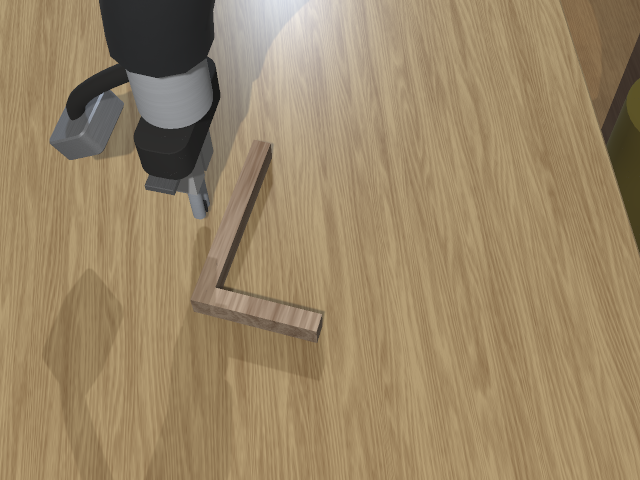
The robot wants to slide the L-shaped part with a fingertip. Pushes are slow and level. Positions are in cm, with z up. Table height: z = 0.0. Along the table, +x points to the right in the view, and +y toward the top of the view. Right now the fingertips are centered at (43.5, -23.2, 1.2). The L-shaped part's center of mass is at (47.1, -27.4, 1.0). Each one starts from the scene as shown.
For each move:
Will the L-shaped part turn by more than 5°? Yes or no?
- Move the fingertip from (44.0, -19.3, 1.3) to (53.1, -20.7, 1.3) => Yes
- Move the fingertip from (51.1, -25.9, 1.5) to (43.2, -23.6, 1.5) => Yes
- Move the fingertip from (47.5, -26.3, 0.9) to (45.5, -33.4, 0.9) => No
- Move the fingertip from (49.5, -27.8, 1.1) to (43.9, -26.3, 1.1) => No
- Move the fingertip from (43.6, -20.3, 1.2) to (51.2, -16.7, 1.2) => Yes
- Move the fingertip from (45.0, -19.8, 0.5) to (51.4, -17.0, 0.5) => Yes
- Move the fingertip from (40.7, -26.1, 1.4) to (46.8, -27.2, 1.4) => No
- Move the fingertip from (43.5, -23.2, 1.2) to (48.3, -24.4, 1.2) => Yes
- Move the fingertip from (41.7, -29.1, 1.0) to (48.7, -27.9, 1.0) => Yes
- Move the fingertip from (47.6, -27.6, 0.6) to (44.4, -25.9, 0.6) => No
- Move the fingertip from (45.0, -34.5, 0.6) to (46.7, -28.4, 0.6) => No
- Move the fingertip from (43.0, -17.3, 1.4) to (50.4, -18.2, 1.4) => Yes
